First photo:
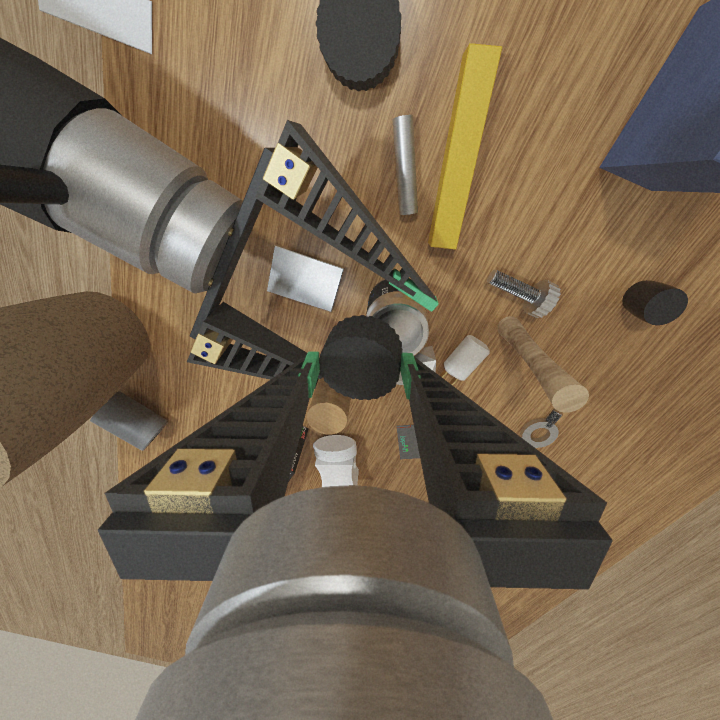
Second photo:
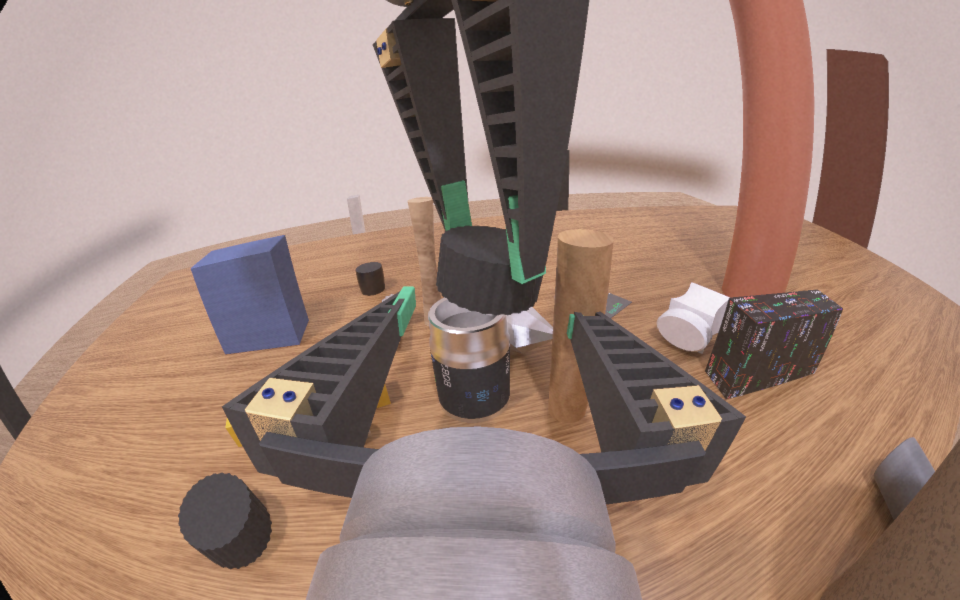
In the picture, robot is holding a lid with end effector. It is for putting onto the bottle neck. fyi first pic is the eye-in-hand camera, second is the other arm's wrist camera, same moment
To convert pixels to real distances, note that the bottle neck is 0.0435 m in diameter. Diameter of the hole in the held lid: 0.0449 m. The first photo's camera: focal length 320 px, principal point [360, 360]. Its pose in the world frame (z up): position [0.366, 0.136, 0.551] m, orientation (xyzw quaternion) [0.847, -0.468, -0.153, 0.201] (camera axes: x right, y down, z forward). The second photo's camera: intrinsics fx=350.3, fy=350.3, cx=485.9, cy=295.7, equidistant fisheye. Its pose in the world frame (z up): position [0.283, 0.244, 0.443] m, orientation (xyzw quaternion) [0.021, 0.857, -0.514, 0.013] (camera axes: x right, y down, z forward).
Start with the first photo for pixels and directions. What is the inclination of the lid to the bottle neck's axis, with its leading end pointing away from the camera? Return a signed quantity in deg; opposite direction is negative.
-9
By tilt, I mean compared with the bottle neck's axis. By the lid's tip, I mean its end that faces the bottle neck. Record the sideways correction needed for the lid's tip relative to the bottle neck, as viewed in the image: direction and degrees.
Left, 6°
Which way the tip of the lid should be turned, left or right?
It should be turned to the left.
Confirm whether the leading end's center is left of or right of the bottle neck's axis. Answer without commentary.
left
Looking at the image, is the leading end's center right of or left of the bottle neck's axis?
left
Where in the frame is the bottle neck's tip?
[397, 333]
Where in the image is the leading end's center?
[364, 347]
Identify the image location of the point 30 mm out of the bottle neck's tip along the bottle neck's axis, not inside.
[398, 354]
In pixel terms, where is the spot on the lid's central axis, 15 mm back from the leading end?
[360, 362]
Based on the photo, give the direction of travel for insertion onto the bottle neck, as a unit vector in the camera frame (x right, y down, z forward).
[0.07, -0.48, 0.87]
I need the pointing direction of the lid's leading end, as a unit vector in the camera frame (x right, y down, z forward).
[0.17, -0.61, 0.77]
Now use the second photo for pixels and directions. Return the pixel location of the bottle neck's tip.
[466, 309]
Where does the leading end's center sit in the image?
[487, 288]
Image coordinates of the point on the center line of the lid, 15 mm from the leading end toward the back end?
[492, 258]
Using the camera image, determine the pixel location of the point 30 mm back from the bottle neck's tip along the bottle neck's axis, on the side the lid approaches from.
[462, 259]
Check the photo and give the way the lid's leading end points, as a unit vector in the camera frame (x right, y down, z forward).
[-0.15, 0.87, 0.47]
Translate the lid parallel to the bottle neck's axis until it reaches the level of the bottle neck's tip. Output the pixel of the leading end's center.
[489, 326]
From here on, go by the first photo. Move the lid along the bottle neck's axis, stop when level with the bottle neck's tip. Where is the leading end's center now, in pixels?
[366, 333]
